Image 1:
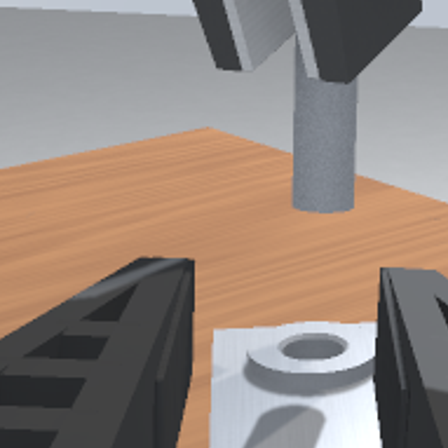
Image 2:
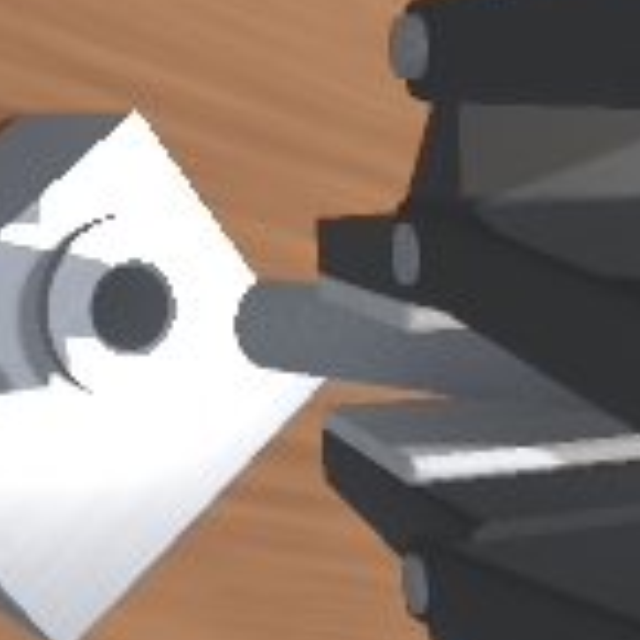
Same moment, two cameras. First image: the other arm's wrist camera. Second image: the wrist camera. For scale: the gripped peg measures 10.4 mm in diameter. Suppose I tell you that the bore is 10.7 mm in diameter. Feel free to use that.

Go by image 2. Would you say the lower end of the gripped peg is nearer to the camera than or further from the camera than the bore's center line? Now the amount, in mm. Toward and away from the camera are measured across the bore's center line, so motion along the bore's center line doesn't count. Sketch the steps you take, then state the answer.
Image 2: tip at [271, 322], bore at [133, 308]
Image 1: tip at [323, 206], bore at [313, 346]
Let g be the gap along the axis, d the offset away from image 2's camera, and s the offset downward in image 2
s ≈ -1.5 mm
In image 2 it looks 15.2 mm out along the axis: 0.48 g + 0.88 d + 0.01 s = 15.2
In image 1 it looks 23.3 mm out along the axis: 0.92 g + 0.25 d - 0.29 s = 23.3
Solving: g = 23.7 mm, d = 4.4 mm
=> 4.4 mm further
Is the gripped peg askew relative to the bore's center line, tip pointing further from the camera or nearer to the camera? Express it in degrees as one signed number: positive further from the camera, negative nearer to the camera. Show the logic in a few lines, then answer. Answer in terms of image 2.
If it were straight, the gripped peg would be seen about 34° from end-on
It's seen about 39° from end-on
Its back end leans 39 - 34 = 5° further from the camera, so its tip points nearer to the camera
=> -5
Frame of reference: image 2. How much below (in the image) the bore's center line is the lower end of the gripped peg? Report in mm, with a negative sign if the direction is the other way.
-1.5
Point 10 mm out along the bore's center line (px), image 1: [311, 291]
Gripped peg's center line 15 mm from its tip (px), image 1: [325, 117]
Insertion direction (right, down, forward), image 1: [0.03, 0.94, 0.34]
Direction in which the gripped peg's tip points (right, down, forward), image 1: [-0.02, 0.97, 0.25]
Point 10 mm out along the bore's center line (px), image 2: [174, 317]
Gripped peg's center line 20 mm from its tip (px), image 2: [397, 337]
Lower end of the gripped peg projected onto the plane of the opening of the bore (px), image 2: [166, 303]
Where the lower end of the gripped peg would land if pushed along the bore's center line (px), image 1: [326, 336]
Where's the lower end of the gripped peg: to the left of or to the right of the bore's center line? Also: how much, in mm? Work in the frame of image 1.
2.3 mm right
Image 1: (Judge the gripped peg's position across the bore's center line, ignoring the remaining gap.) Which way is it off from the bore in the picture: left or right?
Right
